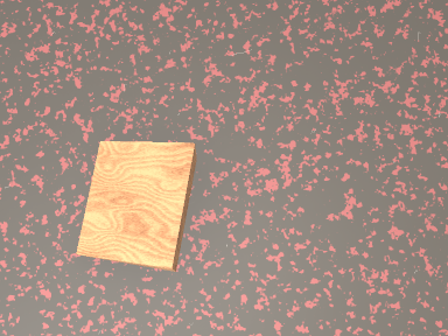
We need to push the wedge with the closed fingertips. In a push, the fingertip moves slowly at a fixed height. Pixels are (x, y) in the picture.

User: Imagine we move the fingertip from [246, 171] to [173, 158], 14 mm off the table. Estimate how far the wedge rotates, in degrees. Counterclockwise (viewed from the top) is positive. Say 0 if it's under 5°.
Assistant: 22
